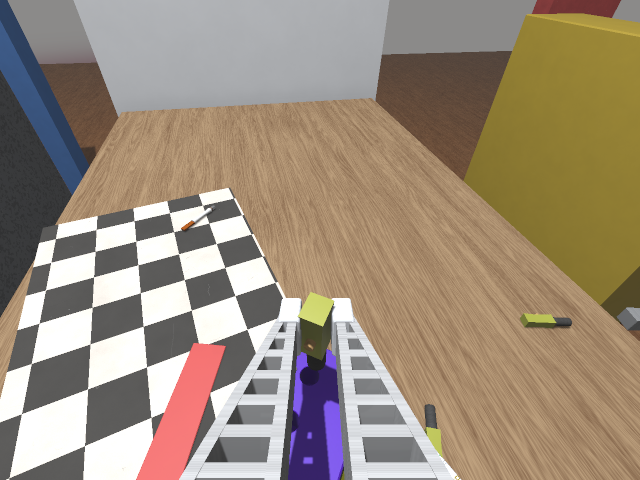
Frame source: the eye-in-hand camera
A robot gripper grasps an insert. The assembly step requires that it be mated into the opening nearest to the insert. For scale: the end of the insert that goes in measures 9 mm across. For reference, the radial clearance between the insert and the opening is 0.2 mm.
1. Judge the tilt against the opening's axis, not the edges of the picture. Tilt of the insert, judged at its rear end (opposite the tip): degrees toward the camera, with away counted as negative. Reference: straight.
6°
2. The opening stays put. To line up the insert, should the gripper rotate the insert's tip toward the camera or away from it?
Rotate the tip 6° toward the camera.
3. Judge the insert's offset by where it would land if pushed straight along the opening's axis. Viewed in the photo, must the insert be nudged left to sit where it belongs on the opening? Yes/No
Yes
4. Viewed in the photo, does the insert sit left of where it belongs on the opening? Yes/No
No
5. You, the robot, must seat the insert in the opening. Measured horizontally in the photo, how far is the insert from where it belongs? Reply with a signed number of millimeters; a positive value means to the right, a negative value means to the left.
+3.1 mm
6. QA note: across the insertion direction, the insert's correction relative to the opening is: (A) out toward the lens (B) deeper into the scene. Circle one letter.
A
